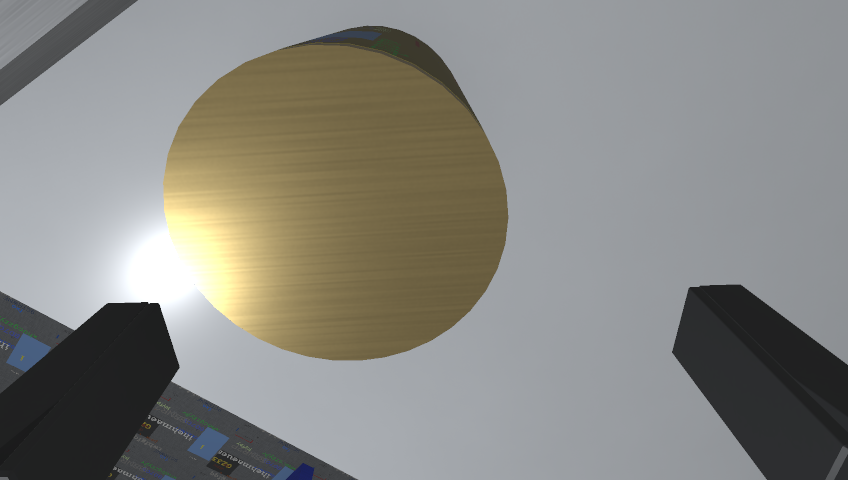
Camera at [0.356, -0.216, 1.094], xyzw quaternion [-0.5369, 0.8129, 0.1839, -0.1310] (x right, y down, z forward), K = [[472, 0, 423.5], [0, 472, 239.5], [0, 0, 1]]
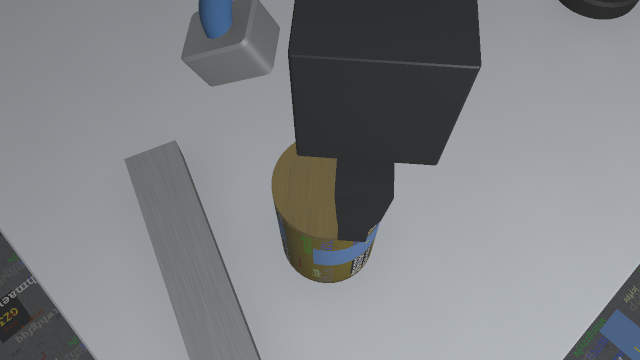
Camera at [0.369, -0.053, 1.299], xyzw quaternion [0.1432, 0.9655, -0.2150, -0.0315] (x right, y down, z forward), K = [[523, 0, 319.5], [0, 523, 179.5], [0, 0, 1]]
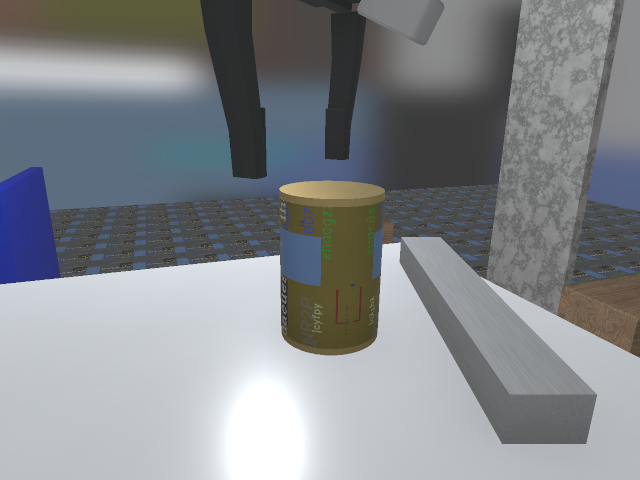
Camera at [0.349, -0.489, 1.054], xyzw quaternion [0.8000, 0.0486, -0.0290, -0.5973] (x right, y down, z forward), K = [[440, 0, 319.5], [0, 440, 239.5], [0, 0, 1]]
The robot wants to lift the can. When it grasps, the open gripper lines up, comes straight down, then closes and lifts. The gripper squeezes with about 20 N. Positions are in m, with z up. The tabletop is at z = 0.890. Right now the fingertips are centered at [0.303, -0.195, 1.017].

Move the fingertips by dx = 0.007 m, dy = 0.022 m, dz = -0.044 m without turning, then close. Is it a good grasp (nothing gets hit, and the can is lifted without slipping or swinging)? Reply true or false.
true

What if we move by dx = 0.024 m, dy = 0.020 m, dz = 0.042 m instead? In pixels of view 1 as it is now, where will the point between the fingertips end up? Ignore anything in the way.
[173, 457]

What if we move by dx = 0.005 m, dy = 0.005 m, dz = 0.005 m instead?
[391, 331]

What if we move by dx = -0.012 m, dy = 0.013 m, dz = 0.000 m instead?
[393, 389]

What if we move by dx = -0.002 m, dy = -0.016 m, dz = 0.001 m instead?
[506, 311]

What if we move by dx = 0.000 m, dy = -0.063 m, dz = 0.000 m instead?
[746, 214]

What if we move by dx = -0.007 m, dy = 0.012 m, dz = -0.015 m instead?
[389, 327]

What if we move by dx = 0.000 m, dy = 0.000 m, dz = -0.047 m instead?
[422, 228]

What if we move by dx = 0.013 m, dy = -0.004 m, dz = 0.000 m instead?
[416, 270]
